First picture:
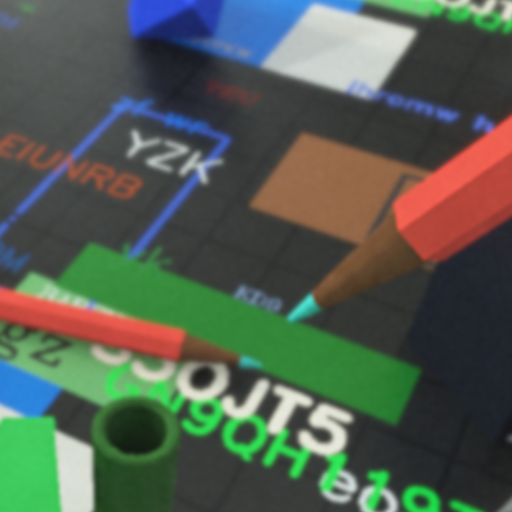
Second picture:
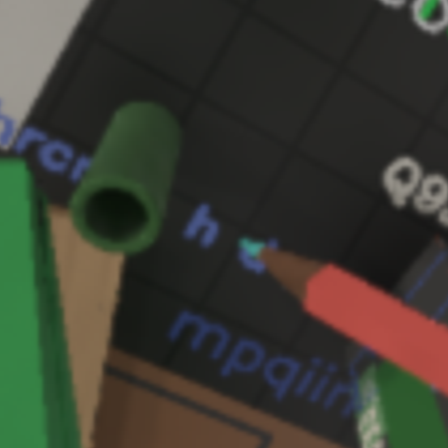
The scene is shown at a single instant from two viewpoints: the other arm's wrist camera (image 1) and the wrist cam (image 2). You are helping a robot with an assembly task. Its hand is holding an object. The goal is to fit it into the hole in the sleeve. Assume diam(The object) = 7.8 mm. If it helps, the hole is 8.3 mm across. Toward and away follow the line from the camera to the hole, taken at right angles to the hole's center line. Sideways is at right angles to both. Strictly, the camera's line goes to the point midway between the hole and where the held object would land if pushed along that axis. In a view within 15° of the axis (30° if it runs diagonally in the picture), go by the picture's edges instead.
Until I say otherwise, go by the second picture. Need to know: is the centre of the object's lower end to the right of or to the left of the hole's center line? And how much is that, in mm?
right, 16.4 mm
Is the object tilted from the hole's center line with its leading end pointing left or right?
left
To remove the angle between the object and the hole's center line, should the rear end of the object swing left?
yes
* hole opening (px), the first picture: (136, 427)
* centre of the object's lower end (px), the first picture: (290, 319)
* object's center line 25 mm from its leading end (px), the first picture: (476, 192)
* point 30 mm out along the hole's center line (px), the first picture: (146, 254)
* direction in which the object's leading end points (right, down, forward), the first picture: [-0.56, 0.42, 0.71]
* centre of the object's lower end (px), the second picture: (243, 242)
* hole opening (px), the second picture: (116, 216)
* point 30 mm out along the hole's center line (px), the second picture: (92, 278)
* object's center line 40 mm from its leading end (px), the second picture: (440, 356)
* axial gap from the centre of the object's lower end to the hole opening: 18.5 mm
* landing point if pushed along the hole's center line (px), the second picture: (244, 208)
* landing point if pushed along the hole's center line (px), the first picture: (266, 417)
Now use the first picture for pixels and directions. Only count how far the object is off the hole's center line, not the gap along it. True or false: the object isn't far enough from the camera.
False
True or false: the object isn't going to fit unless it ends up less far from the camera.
True
